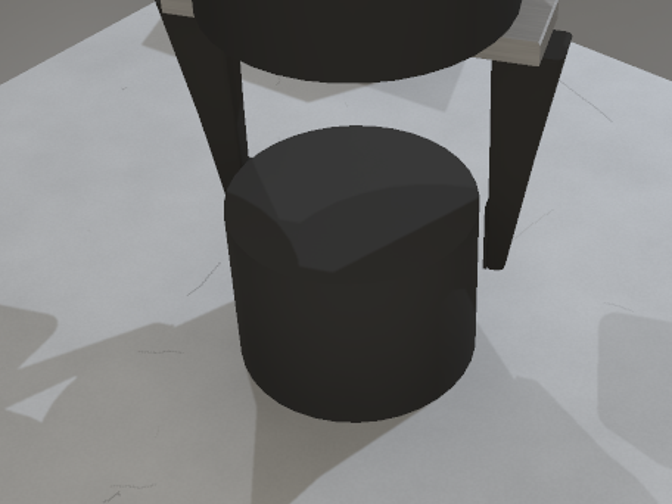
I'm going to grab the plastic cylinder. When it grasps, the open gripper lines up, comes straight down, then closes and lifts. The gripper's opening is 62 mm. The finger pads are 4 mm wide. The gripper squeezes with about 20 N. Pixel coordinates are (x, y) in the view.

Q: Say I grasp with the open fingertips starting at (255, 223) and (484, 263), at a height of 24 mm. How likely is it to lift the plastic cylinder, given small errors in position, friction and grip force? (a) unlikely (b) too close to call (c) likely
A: b
